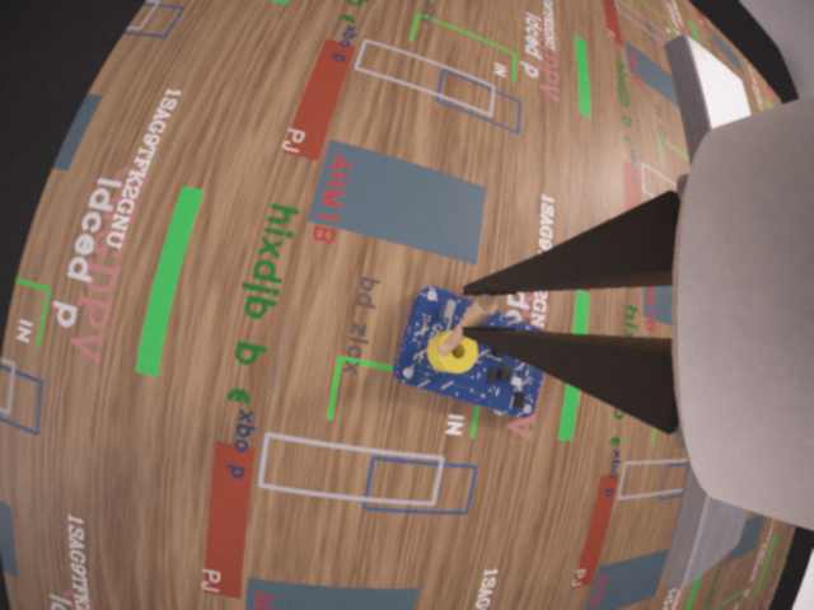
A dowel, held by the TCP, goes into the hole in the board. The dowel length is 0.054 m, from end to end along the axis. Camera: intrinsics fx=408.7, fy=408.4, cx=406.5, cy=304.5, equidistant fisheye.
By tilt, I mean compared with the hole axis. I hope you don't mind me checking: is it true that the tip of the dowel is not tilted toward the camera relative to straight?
Yes
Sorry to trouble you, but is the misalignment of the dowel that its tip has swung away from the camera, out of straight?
Yes
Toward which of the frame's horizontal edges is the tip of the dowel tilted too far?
Toward the bottom edge
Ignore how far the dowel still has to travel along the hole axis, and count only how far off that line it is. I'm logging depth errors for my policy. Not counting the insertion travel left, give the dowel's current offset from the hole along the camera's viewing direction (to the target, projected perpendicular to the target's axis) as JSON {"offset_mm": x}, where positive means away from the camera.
{"offset_mm": -9}
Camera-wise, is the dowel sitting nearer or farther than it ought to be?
nearer
